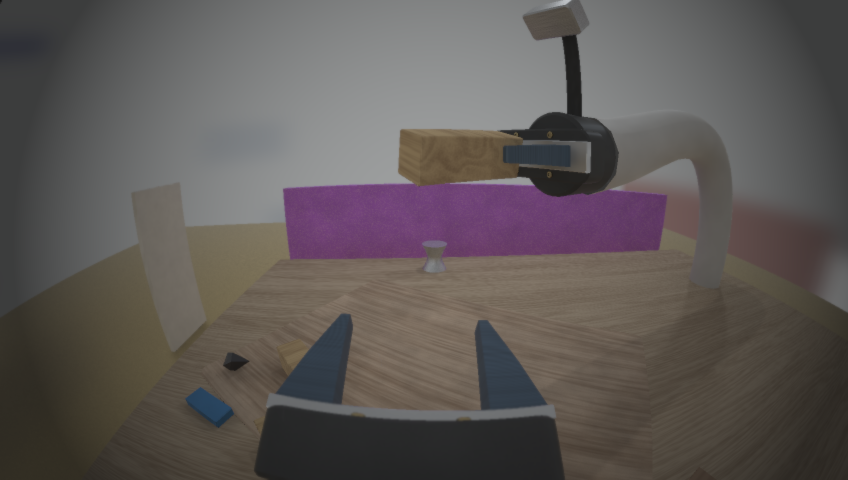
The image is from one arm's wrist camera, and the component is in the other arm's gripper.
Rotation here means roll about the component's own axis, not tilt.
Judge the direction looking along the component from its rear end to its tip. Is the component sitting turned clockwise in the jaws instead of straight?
no

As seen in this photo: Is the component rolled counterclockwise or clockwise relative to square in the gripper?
clockwise
